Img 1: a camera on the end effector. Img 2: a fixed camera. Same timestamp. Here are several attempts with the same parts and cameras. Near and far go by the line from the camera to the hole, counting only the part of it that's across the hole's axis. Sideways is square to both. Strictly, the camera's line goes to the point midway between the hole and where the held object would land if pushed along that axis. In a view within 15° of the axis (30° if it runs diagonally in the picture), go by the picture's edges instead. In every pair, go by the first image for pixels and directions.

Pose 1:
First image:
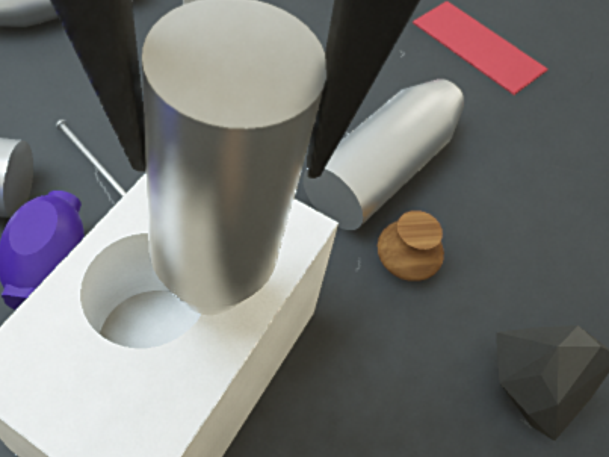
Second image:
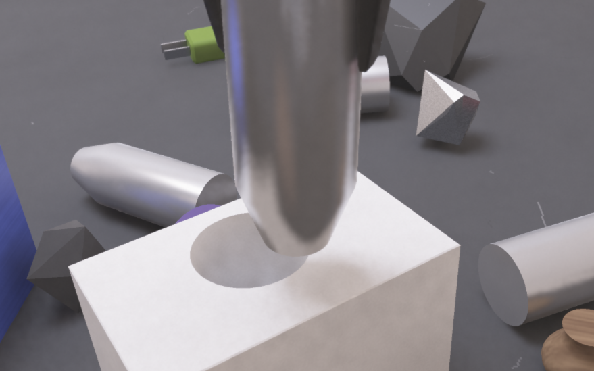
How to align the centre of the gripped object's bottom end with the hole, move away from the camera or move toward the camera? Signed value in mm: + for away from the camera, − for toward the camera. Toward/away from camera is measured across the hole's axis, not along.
7.7
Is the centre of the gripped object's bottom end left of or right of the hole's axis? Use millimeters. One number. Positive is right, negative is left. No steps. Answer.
17.5
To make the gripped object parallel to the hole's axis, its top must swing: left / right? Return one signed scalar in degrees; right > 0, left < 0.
-3
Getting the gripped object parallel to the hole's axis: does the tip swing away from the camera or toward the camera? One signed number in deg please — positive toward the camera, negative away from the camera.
1
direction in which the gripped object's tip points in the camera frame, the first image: [-0.10, 0.61, 0.79]

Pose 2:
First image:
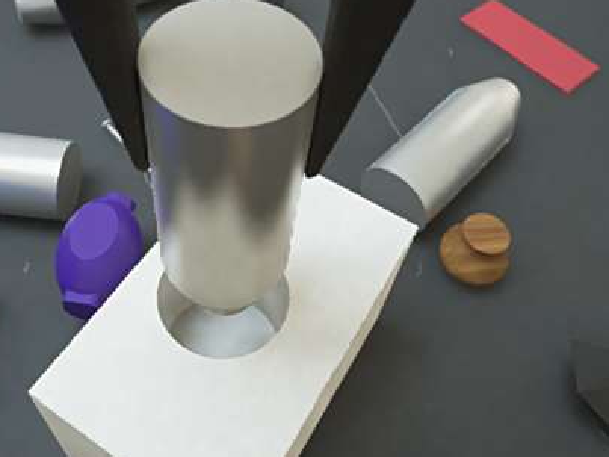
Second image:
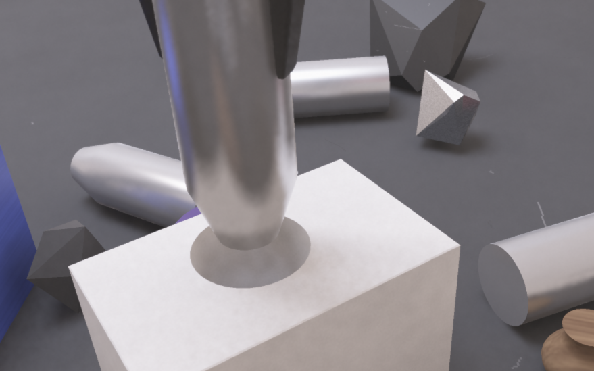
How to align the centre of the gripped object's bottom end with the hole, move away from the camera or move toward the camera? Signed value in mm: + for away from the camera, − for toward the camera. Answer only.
0.0
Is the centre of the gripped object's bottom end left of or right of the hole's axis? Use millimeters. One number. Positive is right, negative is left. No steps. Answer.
0.0
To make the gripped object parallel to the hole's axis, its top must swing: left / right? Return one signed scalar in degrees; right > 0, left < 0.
0
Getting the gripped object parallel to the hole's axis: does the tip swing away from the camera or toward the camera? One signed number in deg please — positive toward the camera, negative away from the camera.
0
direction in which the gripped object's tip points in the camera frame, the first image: [-0.05, 0.61, 0.79]

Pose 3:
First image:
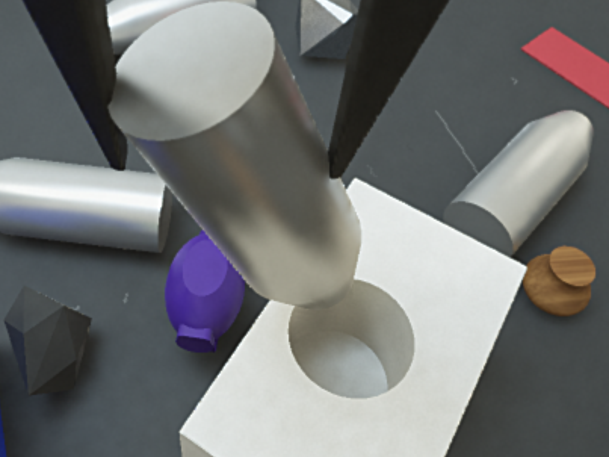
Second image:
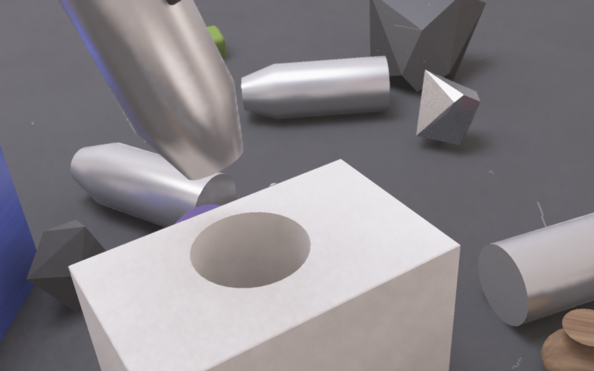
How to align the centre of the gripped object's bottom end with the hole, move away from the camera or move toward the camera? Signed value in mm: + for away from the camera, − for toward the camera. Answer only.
-0.8
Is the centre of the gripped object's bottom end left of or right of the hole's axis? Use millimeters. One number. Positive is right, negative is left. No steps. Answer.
-12.9
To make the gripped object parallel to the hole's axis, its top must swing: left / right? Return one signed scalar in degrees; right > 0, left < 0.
21
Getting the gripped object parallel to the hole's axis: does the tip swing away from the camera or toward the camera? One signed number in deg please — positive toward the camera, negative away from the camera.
9
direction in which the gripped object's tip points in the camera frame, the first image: [0.35, 0.57, 0.75]

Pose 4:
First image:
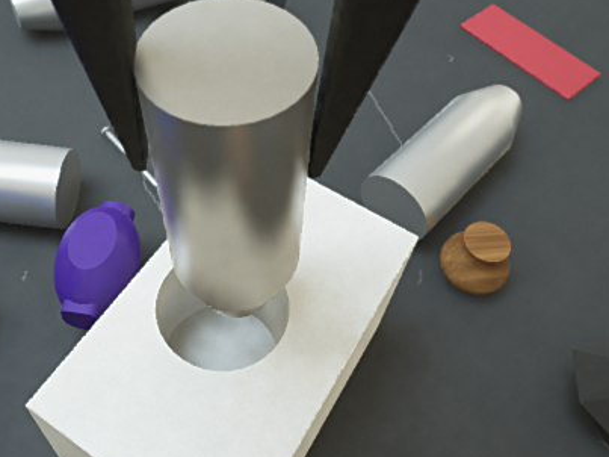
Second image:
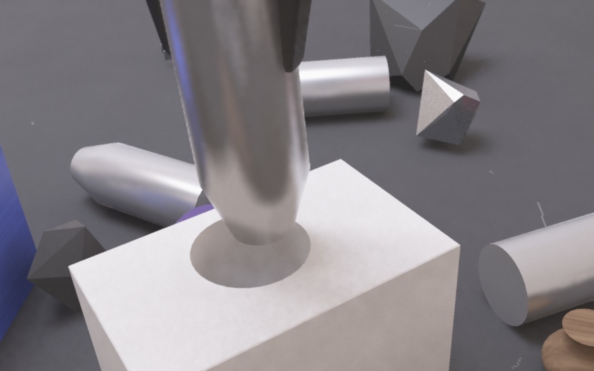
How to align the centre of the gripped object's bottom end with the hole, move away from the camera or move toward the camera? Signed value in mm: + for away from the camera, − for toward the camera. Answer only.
-2.7
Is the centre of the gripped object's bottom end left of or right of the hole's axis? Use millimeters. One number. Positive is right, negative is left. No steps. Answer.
3.6
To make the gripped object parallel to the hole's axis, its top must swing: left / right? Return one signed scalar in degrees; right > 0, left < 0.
3
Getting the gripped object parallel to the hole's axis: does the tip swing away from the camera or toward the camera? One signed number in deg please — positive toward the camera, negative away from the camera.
0
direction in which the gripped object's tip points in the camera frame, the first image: [0.01, 0.62, 0.79]
